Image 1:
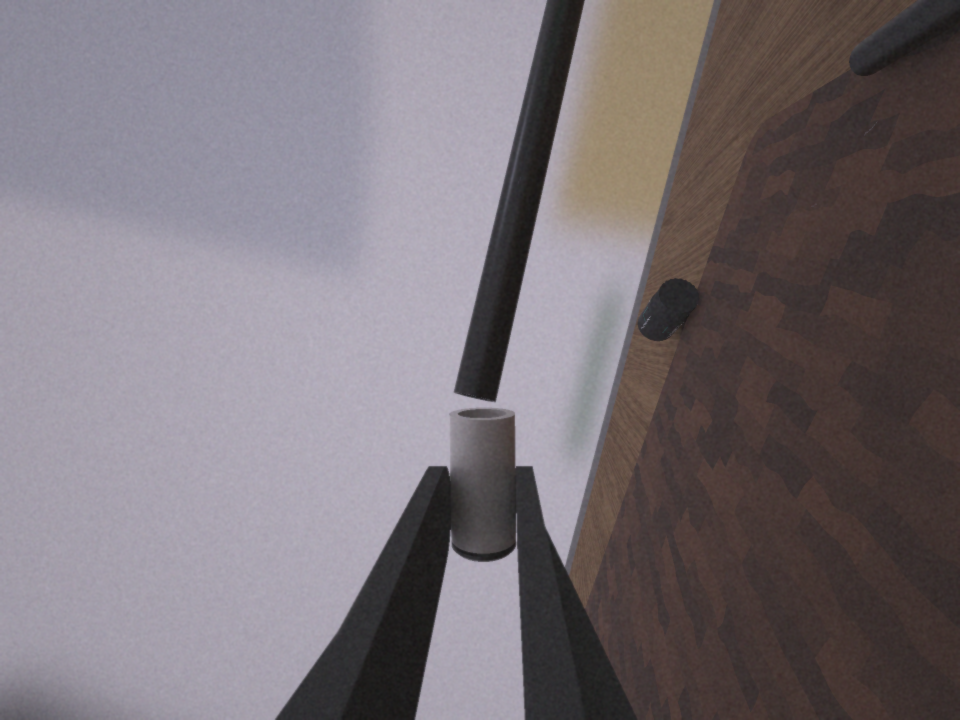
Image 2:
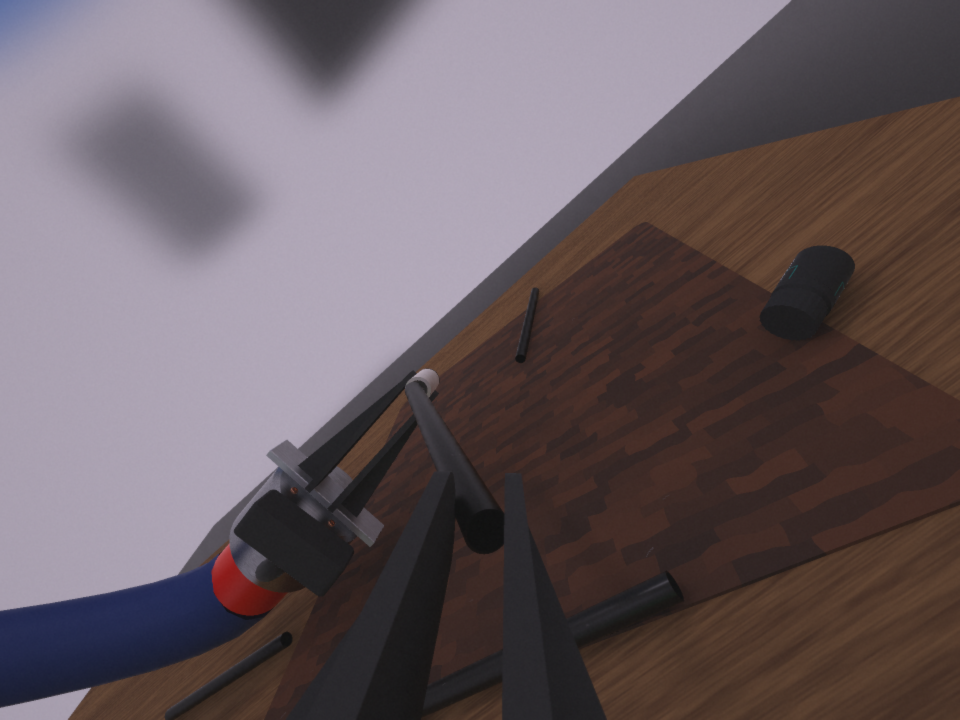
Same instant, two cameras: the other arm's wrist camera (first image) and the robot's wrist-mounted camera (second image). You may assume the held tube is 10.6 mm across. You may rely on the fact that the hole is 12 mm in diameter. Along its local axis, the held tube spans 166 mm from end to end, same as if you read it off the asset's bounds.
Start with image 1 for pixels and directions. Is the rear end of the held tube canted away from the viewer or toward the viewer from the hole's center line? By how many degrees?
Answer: Away, 12°
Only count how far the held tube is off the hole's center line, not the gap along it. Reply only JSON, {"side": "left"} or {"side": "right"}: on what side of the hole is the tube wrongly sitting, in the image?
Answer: {"side": "left"}
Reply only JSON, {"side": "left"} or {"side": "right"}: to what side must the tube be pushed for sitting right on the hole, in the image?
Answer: {"side": "right"}
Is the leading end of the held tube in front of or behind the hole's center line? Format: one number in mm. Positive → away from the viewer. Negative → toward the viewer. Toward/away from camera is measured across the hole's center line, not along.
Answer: -1
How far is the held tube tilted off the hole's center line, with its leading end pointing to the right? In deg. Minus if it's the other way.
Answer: -14
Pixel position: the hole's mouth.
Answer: (482, 413)
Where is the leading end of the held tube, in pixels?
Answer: (474, 397)
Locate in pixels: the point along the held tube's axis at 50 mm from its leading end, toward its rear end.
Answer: (517, 210)
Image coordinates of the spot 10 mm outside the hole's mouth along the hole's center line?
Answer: (481, 372)
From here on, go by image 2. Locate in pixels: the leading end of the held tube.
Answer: (413, 390)
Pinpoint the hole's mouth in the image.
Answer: (418, 389)
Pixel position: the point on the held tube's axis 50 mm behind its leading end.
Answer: (423, 409)
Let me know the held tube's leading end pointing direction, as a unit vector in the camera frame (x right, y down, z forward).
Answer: [-0.25, -0.11, 0.96]
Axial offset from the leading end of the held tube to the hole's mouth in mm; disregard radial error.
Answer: 4 mm
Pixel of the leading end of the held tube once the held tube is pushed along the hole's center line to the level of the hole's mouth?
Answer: (415, 389)
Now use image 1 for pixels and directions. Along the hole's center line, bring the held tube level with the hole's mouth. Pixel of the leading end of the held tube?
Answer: (474, 414)
